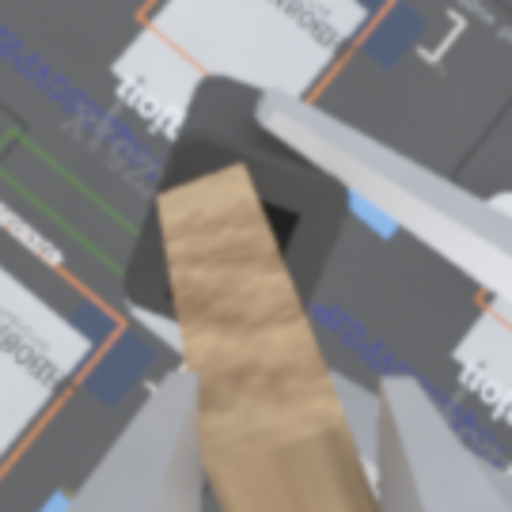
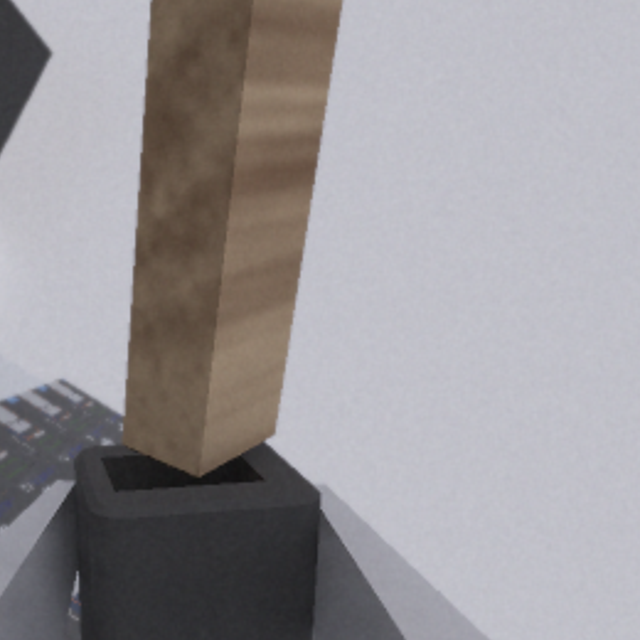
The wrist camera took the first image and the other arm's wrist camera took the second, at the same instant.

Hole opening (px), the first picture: x=231, y=256
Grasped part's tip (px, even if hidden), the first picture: x=221, y=234
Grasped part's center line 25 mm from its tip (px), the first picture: x=240, y=297
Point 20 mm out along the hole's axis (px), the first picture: x=223, y=306
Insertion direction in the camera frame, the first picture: [0.11, -0.36, 0.93]
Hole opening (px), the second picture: x=179, y=468
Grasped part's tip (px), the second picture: x=199, y=444
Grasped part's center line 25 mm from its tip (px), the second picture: x=218, y=280
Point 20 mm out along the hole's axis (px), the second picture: x=179, y=333
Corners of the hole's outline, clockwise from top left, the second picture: x=100, y=457, x=234, y=448, x=265, y=481, x=114, y=491
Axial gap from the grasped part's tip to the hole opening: 3 mm
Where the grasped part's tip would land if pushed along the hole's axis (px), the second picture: x=199, y=460
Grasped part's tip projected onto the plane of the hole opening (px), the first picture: x=222, y=229
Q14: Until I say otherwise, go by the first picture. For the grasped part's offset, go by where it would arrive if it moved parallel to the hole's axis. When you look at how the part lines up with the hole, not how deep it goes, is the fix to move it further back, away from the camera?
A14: Yes
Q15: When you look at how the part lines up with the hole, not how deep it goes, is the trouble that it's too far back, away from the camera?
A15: No
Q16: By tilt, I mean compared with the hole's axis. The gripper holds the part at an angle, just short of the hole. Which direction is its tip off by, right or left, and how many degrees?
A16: Left, 9 degrees
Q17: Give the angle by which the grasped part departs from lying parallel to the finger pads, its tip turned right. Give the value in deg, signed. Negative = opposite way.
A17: -9
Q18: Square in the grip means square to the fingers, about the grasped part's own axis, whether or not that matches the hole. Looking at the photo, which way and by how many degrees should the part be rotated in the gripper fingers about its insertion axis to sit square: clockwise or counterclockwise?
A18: clockwise, 20°
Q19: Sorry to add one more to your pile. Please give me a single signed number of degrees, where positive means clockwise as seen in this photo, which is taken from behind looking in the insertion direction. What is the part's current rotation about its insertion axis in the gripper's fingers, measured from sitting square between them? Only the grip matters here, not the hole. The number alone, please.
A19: -20
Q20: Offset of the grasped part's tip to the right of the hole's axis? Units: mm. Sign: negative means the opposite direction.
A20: -2
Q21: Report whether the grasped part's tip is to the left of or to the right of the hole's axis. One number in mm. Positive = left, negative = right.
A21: 2
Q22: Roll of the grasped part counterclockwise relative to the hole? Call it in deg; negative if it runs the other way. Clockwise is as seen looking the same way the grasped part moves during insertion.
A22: 41
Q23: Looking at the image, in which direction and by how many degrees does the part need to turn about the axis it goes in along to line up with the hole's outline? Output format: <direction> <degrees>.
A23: clockwise 41
